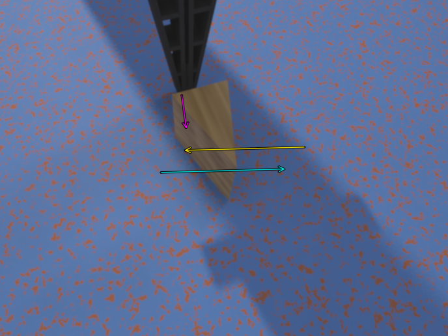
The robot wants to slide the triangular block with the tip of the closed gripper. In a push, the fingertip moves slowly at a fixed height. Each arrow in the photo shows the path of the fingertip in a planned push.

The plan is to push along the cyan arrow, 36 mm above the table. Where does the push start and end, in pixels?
From (160, 172) to (284, 169)

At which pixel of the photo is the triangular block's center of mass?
(209, 133)

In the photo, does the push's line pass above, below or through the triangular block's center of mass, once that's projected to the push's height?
Below it

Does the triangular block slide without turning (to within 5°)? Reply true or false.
false
